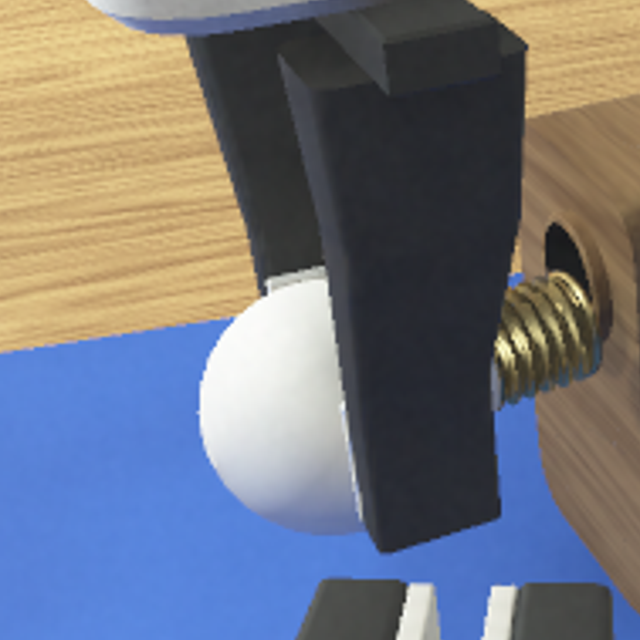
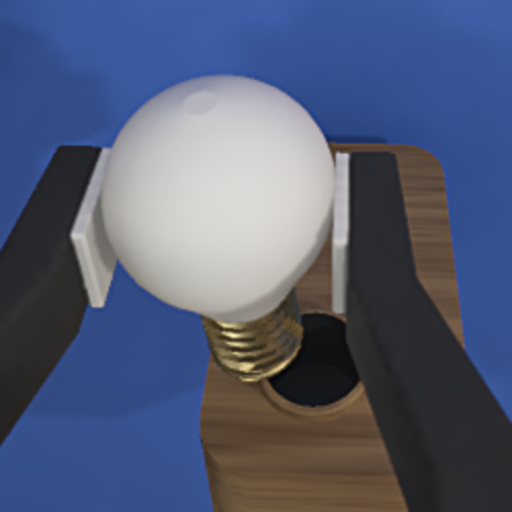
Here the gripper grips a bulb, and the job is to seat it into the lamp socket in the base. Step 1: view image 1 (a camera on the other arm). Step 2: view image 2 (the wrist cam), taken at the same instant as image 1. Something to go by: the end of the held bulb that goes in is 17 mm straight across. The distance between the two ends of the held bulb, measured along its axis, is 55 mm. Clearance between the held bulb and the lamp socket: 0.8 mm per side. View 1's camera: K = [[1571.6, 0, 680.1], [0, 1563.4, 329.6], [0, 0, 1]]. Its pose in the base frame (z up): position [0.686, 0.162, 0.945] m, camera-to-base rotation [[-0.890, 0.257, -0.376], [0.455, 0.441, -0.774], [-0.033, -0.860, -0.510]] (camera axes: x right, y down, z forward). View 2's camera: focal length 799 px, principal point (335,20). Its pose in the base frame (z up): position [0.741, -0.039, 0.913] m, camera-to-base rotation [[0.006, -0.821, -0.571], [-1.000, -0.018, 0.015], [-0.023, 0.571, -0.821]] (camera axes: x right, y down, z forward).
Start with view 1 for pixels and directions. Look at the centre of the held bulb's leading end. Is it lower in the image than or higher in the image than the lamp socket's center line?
Lower
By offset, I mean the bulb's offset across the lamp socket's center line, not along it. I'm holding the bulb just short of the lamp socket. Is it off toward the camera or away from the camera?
It's off toward the camera.
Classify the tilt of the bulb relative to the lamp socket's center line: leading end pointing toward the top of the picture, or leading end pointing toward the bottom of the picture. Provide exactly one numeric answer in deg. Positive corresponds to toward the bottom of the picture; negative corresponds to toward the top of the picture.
-3.2
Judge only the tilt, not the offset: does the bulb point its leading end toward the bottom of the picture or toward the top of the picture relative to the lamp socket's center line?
Up
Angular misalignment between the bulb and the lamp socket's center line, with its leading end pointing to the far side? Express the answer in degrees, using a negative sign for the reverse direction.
+4.5
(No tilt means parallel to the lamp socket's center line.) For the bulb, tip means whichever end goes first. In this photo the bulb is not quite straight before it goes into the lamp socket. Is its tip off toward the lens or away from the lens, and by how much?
Away from the lens, 4.5°
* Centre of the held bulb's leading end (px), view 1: (576,322)
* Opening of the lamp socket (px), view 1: (568,281)
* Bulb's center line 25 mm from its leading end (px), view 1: (420,376)
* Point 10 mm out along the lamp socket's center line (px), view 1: (507,297)
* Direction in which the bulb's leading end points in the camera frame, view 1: [0.84, -0.30, 0.44]
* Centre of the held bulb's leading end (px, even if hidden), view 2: (257,339)
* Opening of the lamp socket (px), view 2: (314,357)
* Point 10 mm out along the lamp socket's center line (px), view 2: (313,323)
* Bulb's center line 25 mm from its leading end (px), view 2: (234,246)
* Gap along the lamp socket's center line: 3.2 mm
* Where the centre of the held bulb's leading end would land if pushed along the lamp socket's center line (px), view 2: (258,350)
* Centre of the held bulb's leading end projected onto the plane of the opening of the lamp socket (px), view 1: (596,317)
